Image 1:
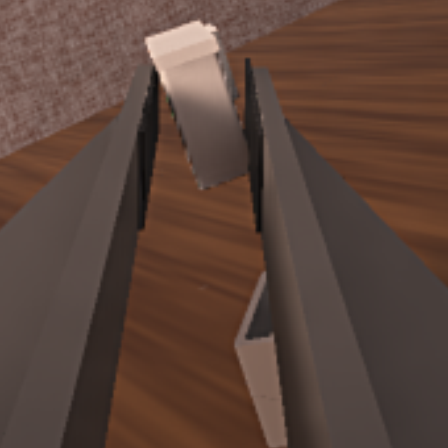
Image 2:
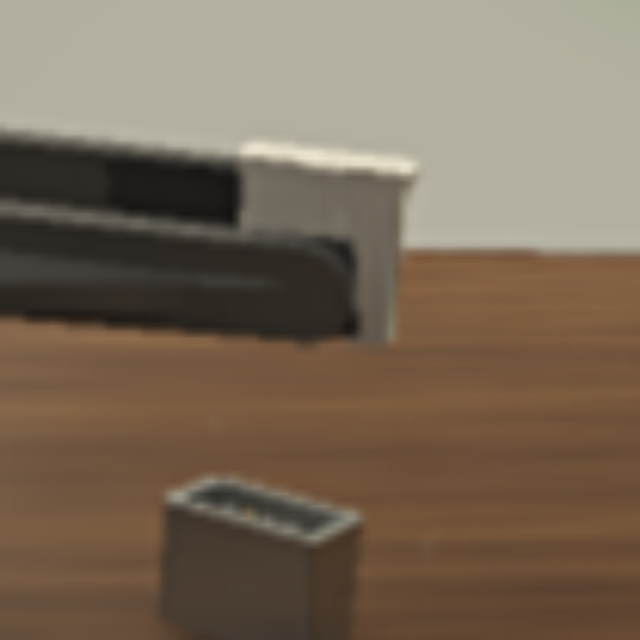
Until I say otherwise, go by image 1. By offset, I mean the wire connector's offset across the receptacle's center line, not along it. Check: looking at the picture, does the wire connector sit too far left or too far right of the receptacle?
Too far left

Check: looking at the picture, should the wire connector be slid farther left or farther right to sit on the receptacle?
Farther right

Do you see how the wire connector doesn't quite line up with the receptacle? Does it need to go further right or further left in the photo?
It needs to go further right.

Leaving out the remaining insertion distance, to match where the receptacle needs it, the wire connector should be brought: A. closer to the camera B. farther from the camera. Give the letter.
A

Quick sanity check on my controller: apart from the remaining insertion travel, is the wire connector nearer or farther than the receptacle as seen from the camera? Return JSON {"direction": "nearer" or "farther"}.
{"direction": "farther"}

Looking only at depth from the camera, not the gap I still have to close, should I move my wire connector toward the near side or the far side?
Toward the near side.
